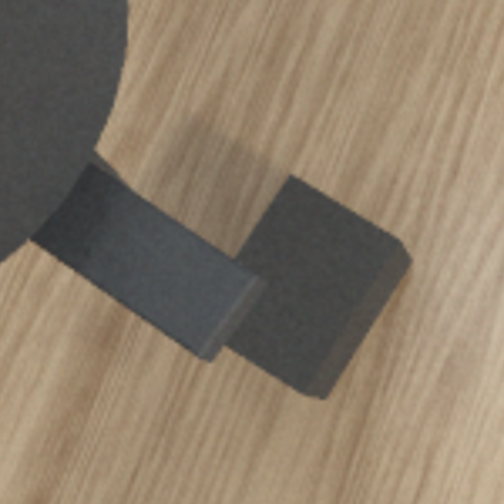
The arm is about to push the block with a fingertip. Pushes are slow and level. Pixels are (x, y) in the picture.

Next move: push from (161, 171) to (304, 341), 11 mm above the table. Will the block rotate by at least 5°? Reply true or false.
true
